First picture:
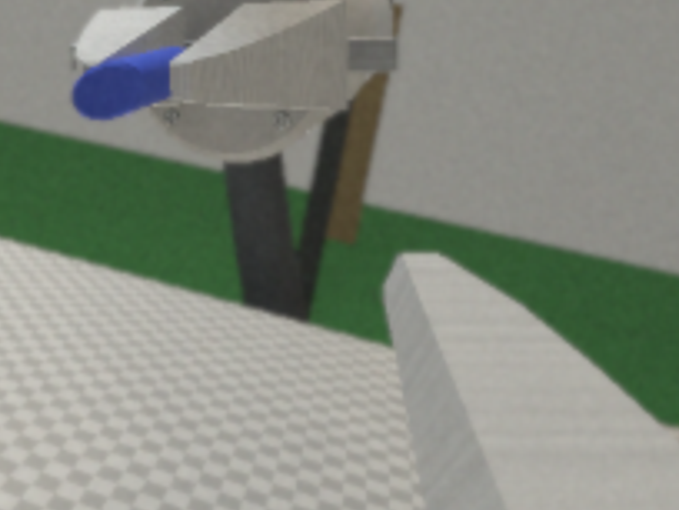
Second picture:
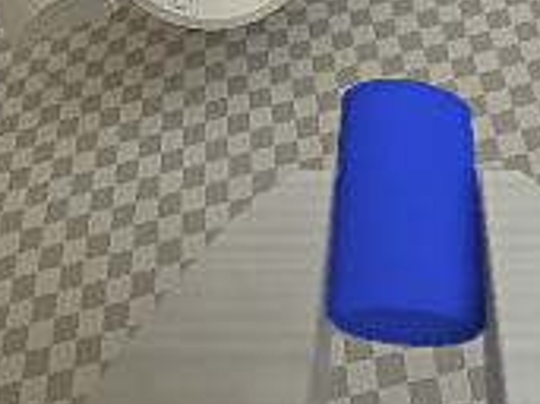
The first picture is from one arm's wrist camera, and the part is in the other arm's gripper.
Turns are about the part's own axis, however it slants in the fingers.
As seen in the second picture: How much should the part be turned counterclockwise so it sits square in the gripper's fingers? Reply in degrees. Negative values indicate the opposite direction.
17.7
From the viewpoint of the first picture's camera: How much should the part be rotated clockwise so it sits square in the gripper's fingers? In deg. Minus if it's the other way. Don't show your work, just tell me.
17.7
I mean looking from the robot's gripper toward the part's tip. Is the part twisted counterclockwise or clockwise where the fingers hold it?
clockwise
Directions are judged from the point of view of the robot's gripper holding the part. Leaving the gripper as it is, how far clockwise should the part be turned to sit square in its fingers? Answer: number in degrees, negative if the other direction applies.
-17.7
